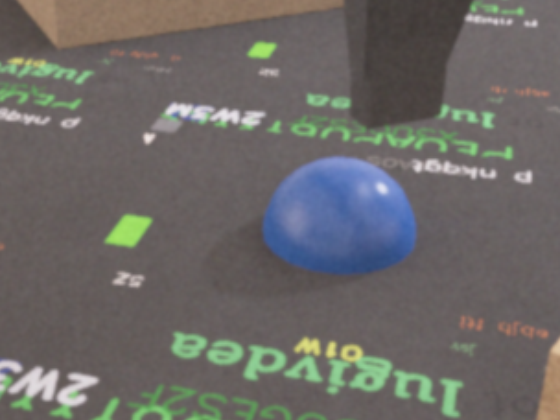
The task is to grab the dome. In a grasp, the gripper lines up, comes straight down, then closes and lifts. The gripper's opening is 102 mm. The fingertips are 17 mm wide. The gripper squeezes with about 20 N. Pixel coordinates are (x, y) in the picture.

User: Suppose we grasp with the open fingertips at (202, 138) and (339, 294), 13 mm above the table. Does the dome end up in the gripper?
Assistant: No.
